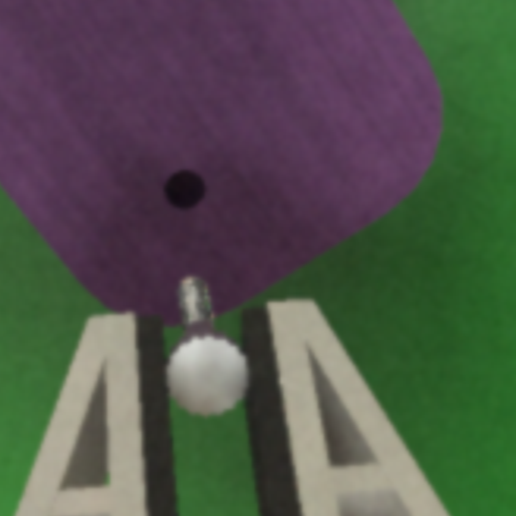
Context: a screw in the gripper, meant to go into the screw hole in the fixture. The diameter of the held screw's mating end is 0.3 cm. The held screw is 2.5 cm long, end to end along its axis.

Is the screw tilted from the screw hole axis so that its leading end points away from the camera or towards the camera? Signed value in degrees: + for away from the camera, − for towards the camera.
8
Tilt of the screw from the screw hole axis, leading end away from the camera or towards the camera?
away
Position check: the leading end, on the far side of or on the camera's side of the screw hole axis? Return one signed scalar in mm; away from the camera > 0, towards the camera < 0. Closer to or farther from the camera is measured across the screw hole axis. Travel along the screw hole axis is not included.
5.5
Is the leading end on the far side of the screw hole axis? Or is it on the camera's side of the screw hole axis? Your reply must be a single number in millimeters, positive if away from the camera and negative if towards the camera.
5.5
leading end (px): [192, 290]
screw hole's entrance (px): [184, 189]
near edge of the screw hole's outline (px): [182, 170]
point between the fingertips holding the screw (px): [203, 354]
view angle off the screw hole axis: 21°
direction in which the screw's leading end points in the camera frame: [-0.07, -0.36, 0.93]
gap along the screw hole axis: 13.9 mm
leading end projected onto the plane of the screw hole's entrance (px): [186, 236]
